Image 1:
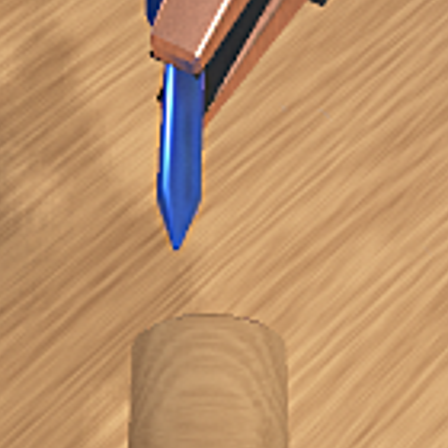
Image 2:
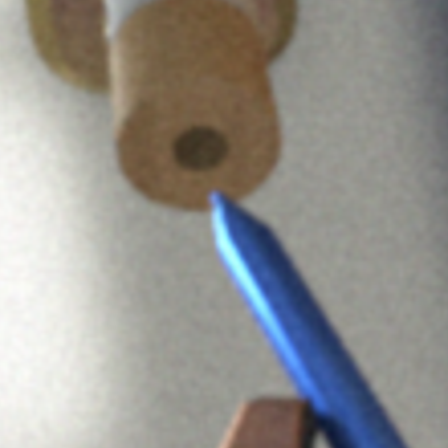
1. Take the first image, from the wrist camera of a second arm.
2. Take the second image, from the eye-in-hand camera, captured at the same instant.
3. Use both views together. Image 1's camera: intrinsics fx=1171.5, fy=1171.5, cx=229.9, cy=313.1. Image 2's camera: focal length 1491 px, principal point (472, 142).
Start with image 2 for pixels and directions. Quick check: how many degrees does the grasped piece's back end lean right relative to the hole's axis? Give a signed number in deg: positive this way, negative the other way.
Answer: +14.2
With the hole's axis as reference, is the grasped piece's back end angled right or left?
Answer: Right
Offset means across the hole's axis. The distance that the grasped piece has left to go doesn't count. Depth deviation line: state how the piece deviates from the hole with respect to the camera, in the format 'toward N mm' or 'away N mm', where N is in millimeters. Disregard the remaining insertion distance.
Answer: toward 4.1 mm
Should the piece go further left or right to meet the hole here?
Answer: left
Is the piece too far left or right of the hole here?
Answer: right
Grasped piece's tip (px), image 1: (176, 248)
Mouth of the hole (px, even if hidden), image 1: (209, 347)
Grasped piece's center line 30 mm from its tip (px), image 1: (183, 92)
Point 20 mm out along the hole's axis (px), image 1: (210, 200)
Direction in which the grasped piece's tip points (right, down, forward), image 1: [0.00, 0.75, -0.66]
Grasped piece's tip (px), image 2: (218, 195)
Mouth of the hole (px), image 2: (200, 148)
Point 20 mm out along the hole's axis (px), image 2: (216, 268)
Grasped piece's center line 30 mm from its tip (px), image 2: (336, 394)
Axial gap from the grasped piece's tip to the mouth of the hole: 13.7 mm
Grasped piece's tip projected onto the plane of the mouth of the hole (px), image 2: (206, 116)
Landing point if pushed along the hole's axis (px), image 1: (173, 350)
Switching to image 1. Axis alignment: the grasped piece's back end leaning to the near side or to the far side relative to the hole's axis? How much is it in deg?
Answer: Far side, 14.2°
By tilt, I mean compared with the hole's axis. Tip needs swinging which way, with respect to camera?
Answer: Away from the camera.
